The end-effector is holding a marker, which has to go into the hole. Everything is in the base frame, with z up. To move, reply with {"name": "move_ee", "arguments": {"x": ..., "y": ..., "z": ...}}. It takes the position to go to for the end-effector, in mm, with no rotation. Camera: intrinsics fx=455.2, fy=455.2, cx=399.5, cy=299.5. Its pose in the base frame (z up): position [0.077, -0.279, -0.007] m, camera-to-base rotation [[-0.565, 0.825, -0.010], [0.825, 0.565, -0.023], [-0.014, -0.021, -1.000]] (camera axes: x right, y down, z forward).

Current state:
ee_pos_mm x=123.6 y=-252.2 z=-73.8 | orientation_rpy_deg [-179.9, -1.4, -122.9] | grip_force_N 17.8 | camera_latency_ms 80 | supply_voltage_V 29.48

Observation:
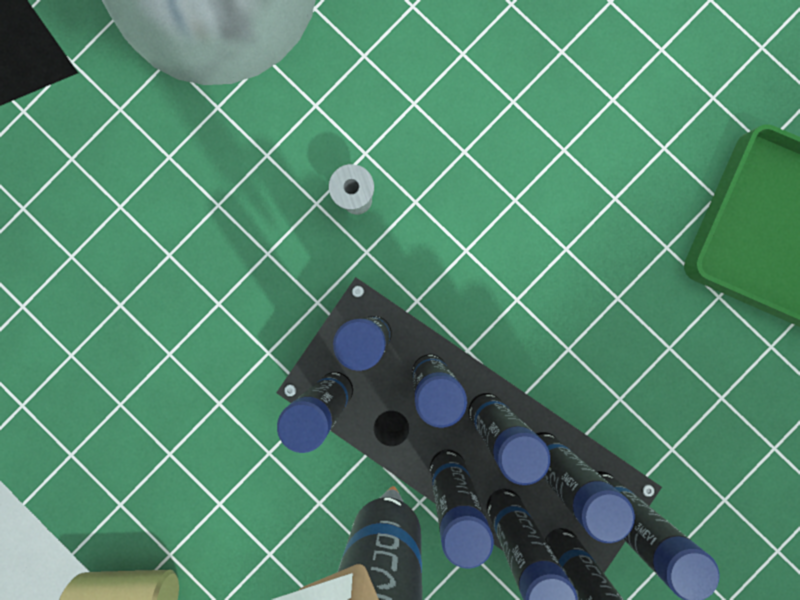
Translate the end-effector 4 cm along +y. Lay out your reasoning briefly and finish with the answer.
Now at x=123.6 y=-252.2 z=-73.8
Move by x=0.0 y=40.0 z=0.0
x: 123.6 + 0.0 = 123.6
y: -252.2 + 40.0 = -212.2
z: -73.8 + 0.0 = -73.8
Answer: {"name": "move_ee", "arguments": {"x": 123.6, "y": -212.2, "z": -73.8}}

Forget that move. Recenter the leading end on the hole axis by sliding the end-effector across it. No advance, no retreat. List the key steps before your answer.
Now at x=123.6 y=-252.2 z=-73.8
Move by x=2.9 y=-2.0 z=0.0
x: 123.6 + 2.9 = 126.5
y: -252.2 - 2.0 = -254.2
z: -73.8 + 0.0 = -73.8
Answer: {"name": "move_ee", "arguments": {"x": 126.5, "y": -254.2, "z": -73.8}}

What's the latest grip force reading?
17.8 N
